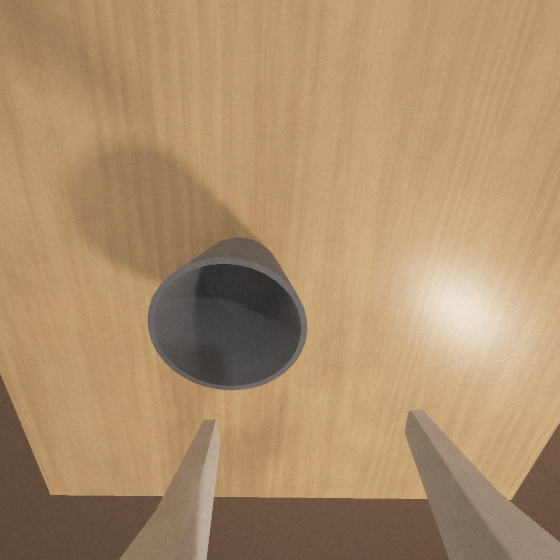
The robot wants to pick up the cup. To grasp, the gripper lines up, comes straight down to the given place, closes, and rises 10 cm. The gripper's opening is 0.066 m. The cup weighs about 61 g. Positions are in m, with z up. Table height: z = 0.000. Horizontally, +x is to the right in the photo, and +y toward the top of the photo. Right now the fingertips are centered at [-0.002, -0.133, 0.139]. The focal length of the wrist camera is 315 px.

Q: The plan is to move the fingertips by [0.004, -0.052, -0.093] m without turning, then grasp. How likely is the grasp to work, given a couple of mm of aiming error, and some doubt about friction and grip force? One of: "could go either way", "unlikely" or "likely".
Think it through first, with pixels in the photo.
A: Open fingertips: [250, 365] and [346, 361]
Their height above the table: 0.045 m
Way in: a finger hits the cup at [242, 388].
Answer: unlikely
